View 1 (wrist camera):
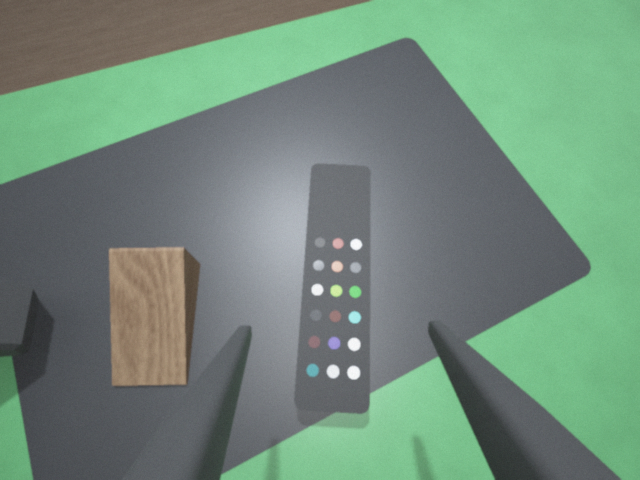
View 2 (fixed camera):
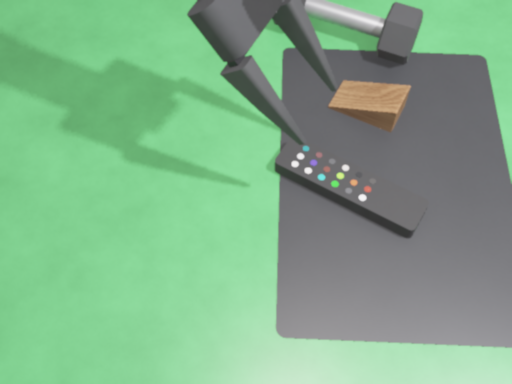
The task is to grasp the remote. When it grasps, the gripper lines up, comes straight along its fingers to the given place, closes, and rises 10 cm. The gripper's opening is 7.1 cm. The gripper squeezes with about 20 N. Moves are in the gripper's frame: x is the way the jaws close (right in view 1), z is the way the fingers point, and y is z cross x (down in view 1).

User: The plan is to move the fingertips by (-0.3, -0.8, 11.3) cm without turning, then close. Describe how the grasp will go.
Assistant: It's held firmly, and lifts cleanly.
